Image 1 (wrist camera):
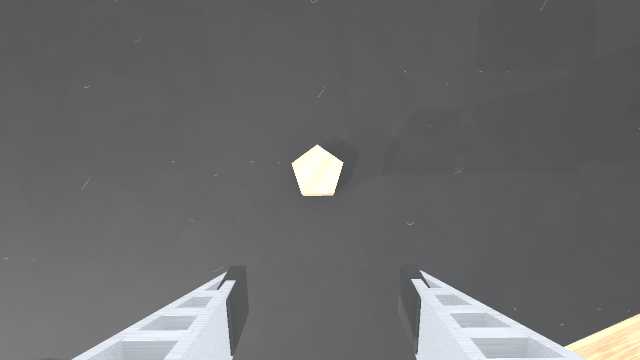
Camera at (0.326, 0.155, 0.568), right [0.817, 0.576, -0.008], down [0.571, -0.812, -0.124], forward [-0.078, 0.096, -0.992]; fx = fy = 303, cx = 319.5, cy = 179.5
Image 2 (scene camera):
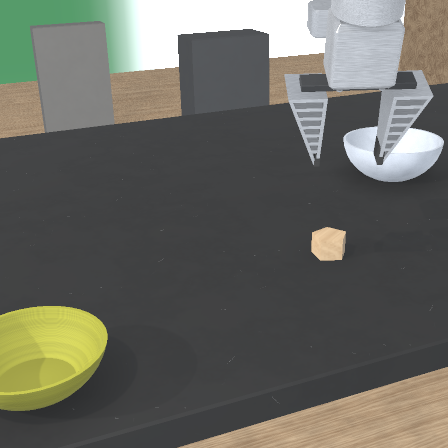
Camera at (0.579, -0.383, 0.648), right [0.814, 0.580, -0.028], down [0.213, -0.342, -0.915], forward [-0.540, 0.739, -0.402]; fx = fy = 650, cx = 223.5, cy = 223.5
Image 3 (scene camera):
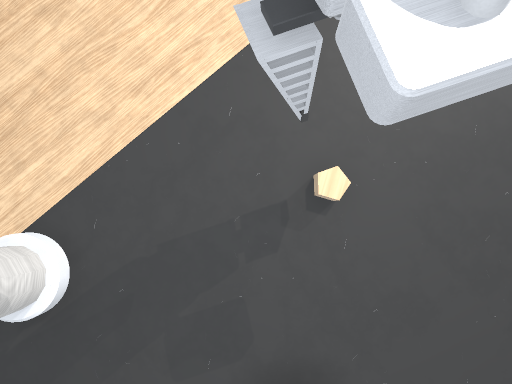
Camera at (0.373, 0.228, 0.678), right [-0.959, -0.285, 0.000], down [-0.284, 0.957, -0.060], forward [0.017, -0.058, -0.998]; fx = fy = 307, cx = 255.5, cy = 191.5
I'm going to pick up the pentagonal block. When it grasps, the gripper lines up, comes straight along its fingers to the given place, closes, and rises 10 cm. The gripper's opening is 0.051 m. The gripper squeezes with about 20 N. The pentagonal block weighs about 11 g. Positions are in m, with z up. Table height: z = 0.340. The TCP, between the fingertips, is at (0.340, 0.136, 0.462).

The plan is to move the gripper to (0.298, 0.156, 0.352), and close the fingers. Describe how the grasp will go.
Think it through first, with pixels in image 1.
Open fingertips: (256, 194) and (327, 193)
Their height above the table: 0.012 m
Way in: a finger hits the pentagonal block at (334, 192).
Answer: A finger hits the pentagonal block on the way in.

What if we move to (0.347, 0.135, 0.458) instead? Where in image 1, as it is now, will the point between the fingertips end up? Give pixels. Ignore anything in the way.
(340, 302)

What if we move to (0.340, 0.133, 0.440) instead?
(318, 282)

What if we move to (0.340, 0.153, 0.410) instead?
(342, 236)

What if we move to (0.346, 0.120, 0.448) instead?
(313, 326)
